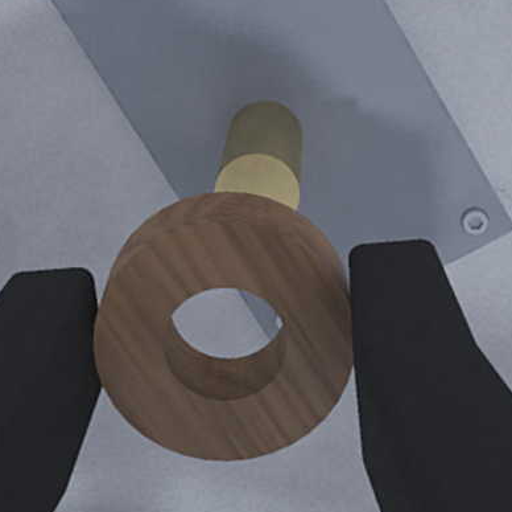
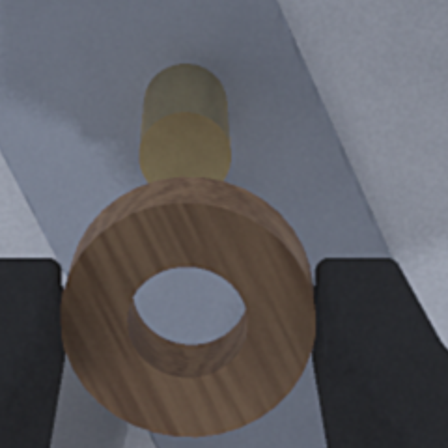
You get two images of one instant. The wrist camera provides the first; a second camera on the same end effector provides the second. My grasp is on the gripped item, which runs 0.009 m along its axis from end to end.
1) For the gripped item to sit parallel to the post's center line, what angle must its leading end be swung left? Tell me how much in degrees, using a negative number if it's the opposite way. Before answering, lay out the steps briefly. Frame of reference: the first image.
Leading end at (228, 305)
10 mm back along its center line: (224, 349)
If it were straight, that would be at (221, 349)
The difference has a component of 3.6 px right
At about 9.24 px/mm, that's 3.6 / 9.24 = 0.4 mm
Its tail end leans asin(0.4 / 10) = 2° that way, so its leading end points left
So: -2
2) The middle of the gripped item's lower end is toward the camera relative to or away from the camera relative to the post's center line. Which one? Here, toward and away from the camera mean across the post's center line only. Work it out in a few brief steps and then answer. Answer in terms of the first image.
The first image: leading end at (228, 305), post at (257, 194)
The second image: leading end at (190, 291), post at (185, 156)
Let g be the gap along the axis, d the offset away from the first image's camera, and s the offset to the right in the first image
s ≈ -1.5 mm
In the first image it looks 13.1 mm out along the axis: 0.38 g + 0.92 d + 0.01 s = 13.1
In the second image it looks 15.7 mm out along the axis: 0.31 g - 0.92 d - 0.23 s = 15.7
Solving: g = 41.3 mm, d = -2.8 mm
So: Toward
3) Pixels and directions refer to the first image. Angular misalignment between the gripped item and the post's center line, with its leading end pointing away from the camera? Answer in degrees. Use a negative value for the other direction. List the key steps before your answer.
If it were straight, the gripped item would be seen about 28° from end-on
It's seen about 27° from end-on
Its tail end leans 28 - 27 = 1° toward the camera, so its leading end points away from the camera
So: 1
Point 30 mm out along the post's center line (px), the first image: (243, 285)
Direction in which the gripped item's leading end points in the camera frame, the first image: [-0.03, -0.23, 0.97]
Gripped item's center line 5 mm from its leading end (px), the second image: (188, 308)
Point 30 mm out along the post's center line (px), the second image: (184, 232)
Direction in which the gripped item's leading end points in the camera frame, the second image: [0.04, -0.35, 0.93]
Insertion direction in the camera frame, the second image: [0.00, -0.35, 0.94]
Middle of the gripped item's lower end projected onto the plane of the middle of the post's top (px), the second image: (190, 177)
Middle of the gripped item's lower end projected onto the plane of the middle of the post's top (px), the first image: (250, 175)
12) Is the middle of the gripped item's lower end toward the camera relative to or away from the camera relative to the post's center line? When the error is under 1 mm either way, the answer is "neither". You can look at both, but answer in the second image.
Away
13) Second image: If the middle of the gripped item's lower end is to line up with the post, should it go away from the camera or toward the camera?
Toward
